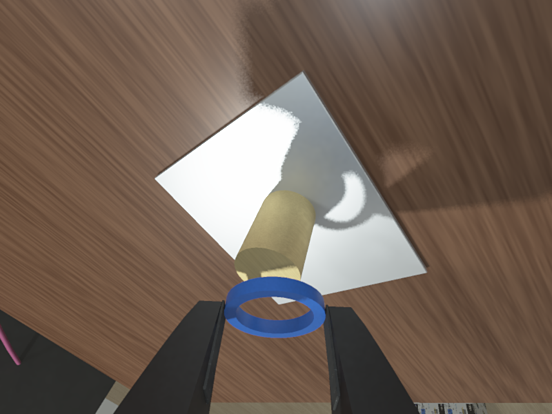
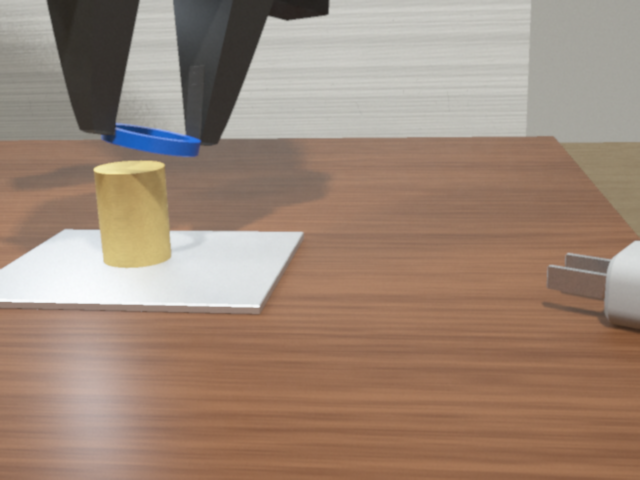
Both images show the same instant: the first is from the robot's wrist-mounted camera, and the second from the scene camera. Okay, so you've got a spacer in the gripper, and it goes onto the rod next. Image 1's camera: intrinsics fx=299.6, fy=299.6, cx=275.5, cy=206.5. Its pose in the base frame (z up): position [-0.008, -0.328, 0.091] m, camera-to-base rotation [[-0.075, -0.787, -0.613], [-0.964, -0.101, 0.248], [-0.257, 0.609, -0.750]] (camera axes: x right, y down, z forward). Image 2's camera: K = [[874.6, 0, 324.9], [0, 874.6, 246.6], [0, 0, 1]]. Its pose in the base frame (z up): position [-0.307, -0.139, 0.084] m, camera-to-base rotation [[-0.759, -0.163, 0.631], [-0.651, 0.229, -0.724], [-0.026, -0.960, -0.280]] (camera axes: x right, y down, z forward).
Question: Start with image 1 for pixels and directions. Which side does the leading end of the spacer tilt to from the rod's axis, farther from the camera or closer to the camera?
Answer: closer
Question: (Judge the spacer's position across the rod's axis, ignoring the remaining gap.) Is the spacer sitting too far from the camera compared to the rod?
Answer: Yes
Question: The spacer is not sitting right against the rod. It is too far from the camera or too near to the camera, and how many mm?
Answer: Too far from the camera, by 4.8 mm.
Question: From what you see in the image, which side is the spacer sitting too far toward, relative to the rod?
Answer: The right
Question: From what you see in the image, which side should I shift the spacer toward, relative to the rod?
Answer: The left
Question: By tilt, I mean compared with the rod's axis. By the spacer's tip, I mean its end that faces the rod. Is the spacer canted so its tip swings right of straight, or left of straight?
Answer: Left
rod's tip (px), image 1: (266, 272)
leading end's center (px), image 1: (275, 302)
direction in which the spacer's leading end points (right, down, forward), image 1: [0.04, -0.70, 0.72]
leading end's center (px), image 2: (150, 147)
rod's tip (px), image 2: (129, 167)
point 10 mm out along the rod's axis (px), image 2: (126, 135)
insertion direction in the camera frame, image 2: [0.03, 0.96, 0.28]
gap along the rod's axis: 6.4 mm
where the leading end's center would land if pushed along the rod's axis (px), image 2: (151, 167)
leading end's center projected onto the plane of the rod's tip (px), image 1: (280, 286)
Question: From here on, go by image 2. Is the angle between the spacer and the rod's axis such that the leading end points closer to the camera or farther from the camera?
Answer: closer
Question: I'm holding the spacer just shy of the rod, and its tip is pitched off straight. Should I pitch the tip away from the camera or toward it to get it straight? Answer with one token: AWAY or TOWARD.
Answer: AWAY
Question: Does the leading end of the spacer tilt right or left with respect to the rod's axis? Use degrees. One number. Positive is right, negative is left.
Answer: -14
